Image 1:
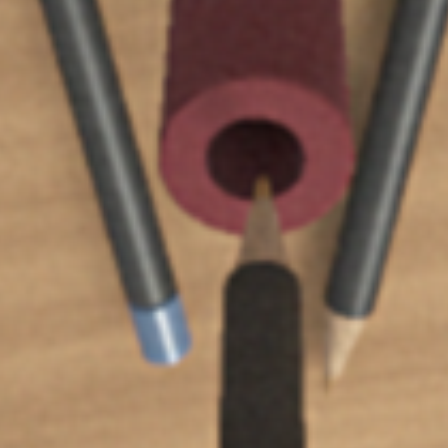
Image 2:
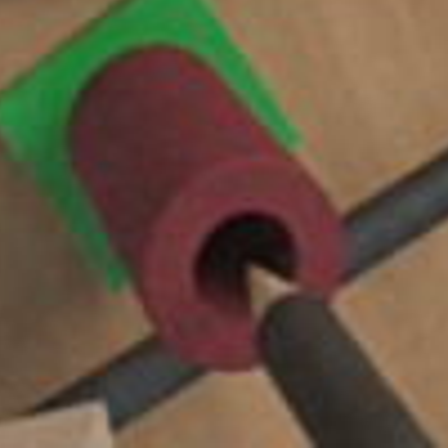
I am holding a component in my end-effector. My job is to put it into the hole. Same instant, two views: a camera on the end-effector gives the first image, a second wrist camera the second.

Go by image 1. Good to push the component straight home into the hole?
Yes. It's lined up and straight, so slide it straight in.
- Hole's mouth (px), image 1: (255,159)
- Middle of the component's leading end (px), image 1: (262,180)
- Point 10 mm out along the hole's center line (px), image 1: (254,224)
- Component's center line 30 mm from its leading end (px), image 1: (262,405)
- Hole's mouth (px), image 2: (245,265)
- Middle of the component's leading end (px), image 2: (251,270)
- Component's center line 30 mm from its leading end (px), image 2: (339,398)
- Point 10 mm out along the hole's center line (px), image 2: (271,302)
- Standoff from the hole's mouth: 3.4 mm
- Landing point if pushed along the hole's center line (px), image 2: (243,258)
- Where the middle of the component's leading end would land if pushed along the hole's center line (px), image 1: (262,158)
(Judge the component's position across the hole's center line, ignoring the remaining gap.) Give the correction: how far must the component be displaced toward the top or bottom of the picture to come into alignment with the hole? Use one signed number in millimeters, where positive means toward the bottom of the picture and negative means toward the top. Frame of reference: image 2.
+0.7 mm
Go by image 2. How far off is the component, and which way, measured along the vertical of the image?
0.7 mm toward the top
